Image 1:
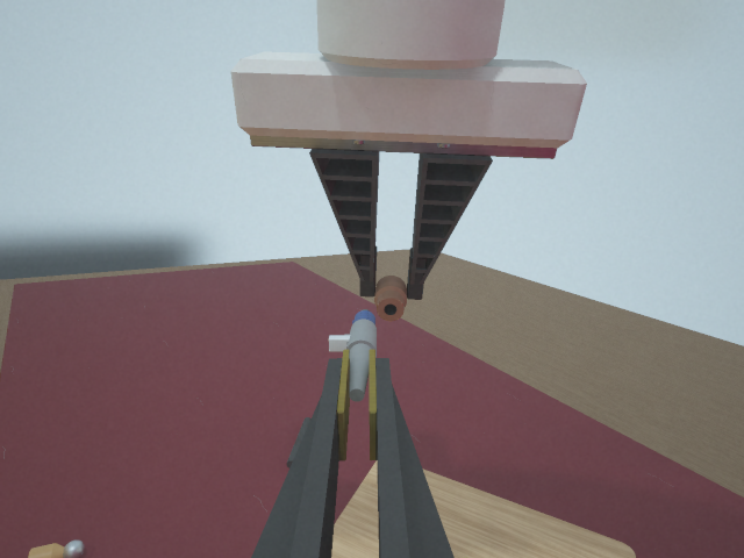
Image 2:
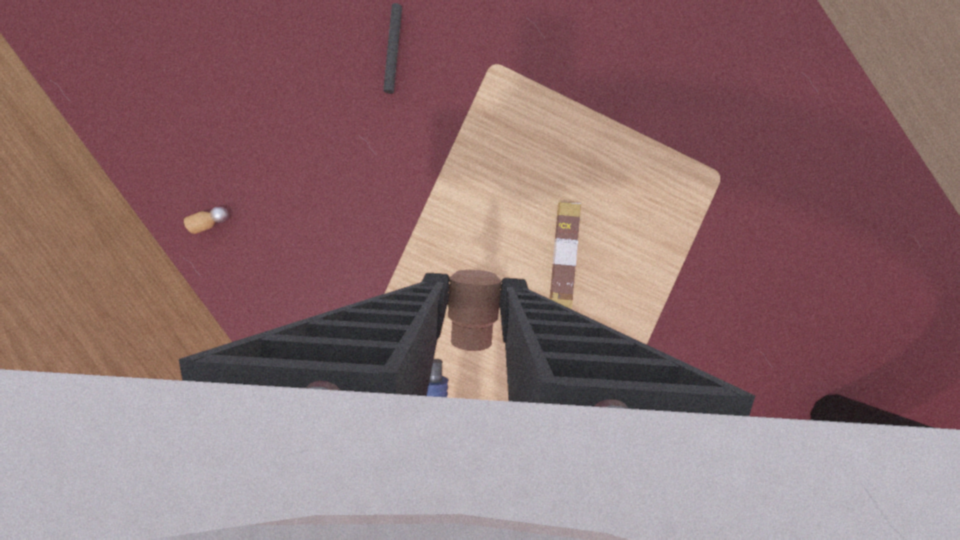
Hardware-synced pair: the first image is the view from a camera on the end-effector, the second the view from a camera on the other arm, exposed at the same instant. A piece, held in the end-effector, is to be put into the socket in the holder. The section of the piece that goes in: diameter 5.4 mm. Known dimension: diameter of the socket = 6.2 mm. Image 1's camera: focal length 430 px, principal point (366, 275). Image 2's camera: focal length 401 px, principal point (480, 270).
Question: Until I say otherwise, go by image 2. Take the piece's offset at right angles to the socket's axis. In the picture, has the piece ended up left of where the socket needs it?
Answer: Yes
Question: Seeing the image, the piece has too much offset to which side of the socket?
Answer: The left
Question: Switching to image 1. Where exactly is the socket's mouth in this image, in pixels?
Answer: (390, 309)
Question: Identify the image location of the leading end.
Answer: (365, 314)
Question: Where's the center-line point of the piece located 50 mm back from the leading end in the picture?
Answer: (359, 371)
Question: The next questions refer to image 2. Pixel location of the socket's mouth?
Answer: (471, 343)
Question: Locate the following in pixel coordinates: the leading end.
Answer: (434, 360)
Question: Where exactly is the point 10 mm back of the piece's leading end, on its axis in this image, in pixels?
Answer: (433, 389)
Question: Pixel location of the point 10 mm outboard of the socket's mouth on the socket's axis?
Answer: (469, 371)
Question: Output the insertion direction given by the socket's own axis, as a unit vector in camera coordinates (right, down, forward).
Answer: [0.07, -0.98, -0.18]
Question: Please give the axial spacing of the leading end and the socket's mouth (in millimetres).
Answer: 7 mm
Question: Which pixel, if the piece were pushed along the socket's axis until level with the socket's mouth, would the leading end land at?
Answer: (435, 342)
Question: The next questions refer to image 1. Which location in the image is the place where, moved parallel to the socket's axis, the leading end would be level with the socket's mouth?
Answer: (366, 307)
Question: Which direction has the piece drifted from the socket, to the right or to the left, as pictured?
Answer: It has drifted to the left.
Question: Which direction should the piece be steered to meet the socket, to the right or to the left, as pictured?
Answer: It should be steered to the right.
